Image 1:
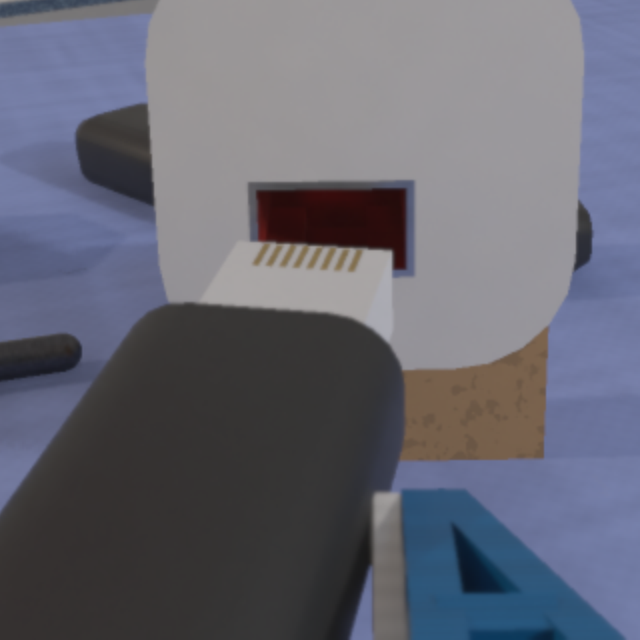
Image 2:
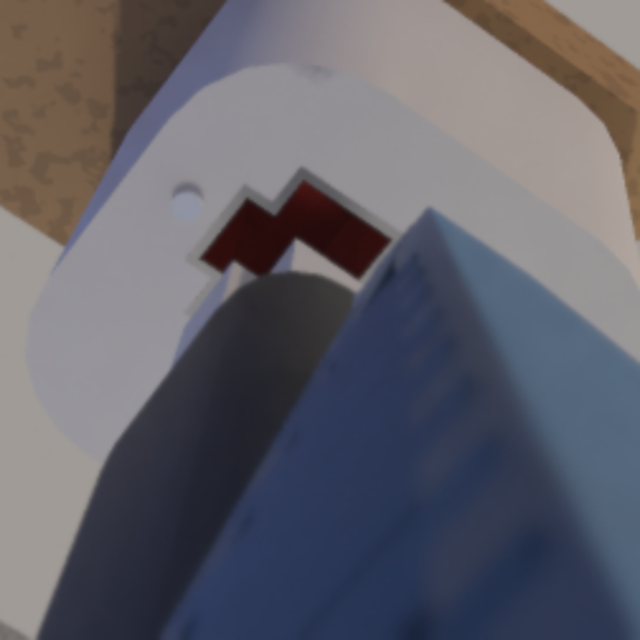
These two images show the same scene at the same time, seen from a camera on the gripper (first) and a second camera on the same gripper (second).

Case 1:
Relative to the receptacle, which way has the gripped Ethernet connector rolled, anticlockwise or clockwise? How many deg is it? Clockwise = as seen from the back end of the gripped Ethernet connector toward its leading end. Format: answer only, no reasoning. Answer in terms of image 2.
0°
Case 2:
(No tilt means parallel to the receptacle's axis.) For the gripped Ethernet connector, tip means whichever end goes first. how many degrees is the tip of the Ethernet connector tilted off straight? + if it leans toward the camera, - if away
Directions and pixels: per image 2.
-11°
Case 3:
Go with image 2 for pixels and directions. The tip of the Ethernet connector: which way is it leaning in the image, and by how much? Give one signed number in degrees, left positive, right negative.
2°
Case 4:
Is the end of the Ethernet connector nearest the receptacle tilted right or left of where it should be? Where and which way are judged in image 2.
left
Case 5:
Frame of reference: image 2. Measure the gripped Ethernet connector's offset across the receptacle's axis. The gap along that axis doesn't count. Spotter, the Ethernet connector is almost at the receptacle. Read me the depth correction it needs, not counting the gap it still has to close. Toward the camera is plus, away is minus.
-1.0 mm
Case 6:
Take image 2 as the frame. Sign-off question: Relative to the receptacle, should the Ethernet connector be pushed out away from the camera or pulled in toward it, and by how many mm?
Out away from the camera, 1.0 mm
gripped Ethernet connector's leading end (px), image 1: (316, 284)
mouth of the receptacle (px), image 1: (332, 230)
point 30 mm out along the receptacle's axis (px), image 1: (323, 417)
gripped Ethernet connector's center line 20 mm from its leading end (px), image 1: (244, 435)
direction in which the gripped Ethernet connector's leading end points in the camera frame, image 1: [0.17, -0.37, 0.91]
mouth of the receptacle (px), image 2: (295, 275)
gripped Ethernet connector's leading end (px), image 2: (284, 342)
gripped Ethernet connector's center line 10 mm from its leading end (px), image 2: (274, 404)
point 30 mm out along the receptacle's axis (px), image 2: (226, 556)
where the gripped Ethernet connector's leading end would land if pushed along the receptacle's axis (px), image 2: (302, 263)
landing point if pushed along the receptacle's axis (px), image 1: (320, 231)
